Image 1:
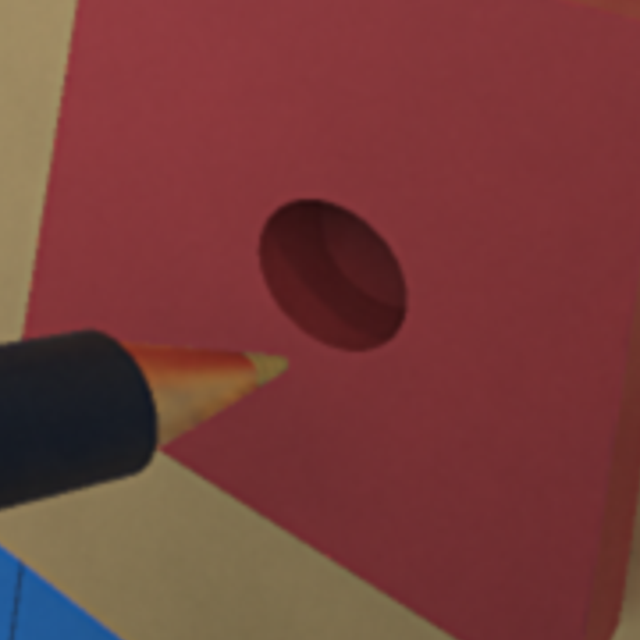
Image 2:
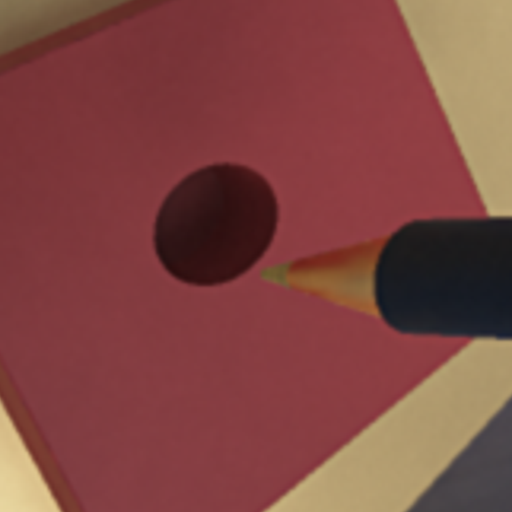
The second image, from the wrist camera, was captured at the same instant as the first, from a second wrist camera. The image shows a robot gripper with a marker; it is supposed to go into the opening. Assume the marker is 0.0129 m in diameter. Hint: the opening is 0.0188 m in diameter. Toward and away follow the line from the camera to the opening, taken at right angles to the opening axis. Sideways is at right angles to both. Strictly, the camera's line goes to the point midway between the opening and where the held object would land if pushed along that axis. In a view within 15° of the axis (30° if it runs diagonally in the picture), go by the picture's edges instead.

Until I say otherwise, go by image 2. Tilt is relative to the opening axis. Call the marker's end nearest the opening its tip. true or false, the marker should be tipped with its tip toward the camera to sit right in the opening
false
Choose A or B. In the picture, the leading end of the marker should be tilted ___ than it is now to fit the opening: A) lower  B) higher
B
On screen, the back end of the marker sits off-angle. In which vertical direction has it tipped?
Up
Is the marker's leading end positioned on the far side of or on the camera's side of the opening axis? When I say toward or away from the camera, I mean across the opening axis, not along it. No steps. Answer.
Camera's side
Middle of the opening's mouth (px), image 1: x=329, y=273
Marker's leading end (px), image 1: x=283, y=363
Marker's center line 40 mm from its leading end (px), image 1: x=42, y=414
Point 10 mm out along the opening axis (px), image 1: x=302, y=290
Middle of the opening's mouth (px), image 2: x=218, y=223
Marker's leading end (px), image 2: x=264, y=273
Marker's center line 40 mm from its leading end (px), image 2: x=472, y=276
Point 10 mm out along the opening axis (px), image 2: x=242, y=230
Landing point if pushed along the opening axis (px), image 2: x=179, y=245
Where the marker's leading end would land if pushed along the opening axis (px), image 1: x=378, y=298
